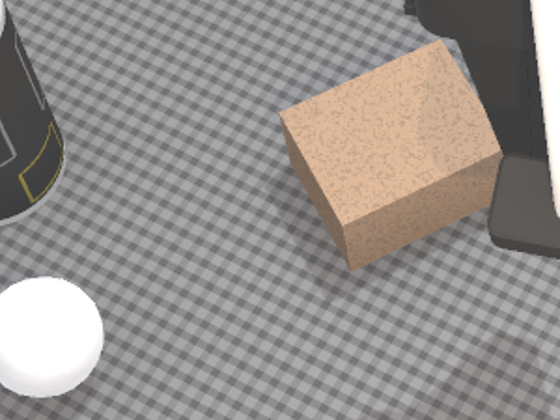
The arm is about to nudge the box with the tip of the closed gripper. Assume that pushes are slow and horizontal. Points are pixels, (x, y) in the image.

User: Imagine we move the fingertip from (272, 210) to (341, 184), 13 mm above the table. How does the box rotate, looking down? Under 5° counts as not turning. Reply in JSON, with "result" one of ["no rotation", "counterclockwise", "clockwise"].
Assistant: {"result": "no rotation"}

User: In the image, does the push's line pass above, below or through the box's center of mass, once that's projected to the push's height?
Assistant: Through it

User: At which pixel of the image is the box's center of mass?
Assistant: (396, 154)

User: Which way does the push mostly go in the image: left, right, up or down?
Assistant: right
